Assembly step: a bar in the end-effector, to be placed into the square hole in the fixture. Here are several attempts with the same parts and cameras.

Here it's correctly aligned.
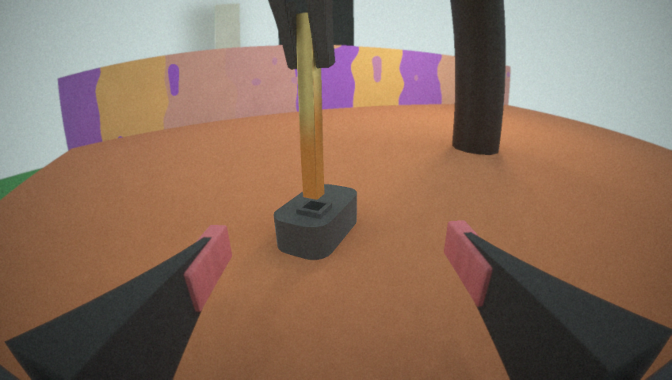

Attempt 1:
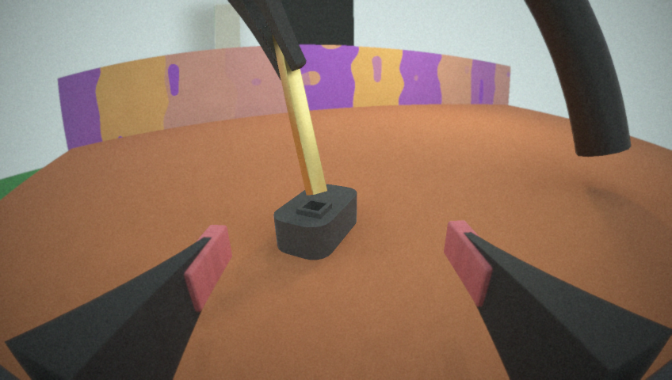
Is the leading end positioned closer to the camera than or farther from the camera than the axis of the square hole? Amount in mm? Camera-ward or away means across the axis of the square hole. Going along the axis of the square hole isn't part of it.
Closer, 1 mm
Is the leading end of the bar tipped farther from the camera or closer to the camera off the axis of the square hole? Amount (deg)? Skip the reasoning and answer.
Closer, 18°
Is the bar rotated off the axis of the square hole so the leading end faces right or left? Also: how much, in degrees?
Right, 11°
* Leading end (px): [316, 192]
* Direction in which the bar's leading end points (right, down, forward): [0.22, 0.97, 0.08]

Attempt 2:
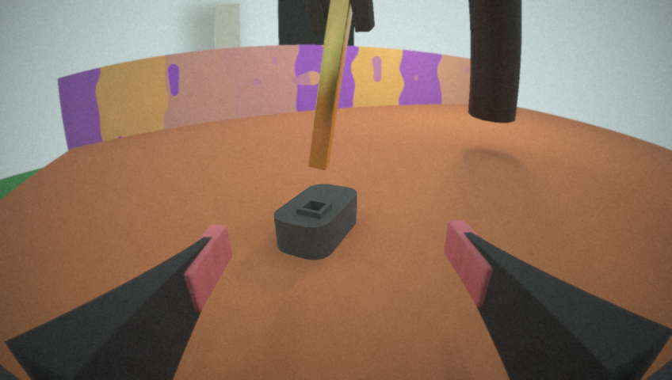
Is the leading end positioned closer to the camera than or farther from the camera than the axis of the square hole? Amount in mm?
Closer, 2 mm
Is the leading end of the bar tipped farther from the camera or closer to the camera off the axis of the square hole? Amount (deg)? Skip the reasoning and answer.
Farther, 8°
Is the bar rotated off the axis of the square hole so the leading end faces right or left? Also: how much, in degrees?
Left, 8°
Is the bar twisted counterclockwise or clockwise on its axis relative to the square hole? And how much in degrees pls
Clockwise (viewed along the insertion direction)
Counterclockwise, 11°
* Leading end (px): [319, 165]
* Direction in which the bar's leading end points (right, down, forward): [-0.14, 0.86, 0.49]
